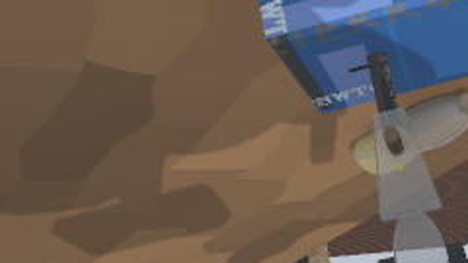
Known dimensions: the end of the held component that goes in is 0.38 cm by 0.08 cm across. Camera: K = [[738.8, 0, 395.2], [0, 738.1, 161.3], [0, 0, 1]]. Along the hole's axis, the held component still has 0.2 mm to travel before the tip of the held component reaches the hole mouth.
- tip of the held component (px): [375, 53]
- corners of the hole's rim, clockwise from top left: [348, 69], [369, 64], [370, 66], [350, 72]
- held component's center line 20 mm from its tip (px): [397, 151]
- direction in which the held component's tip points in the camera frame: [-0.21, -0.95, 0.22]
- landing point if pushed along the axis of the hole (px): [375, 53]
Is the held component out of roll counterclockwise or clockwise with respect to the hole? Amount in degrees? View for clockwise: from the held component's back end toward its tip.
Hard to tell from this view: somewhere between 40° clockwise and 7° counterclockwise. I'd look again from closer, or from another side.
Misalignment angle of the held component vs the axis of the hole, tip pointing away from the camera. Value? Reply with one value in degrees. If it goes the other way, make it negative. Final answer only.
-5
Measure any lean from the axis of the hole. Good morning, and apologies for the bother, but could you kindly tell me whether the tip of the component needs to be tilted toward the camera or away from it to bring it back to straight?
Away
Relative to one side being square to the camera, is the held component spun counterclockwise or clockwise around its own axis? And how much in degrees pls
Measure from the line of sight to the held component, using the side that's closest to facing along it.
Can't tell exactly from this view: probably between 5° clockwise and 42° counterclockwise. A closer look or another angle would help.
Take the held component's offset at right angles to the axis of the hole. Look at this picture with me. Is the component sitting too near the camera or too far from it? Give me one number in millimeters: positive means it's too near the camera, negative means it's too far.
+5.4 mm
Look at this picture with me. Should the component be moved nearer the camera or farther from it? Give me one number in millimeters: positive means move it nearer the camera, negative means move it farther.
-5.4 mm
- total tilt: 5°
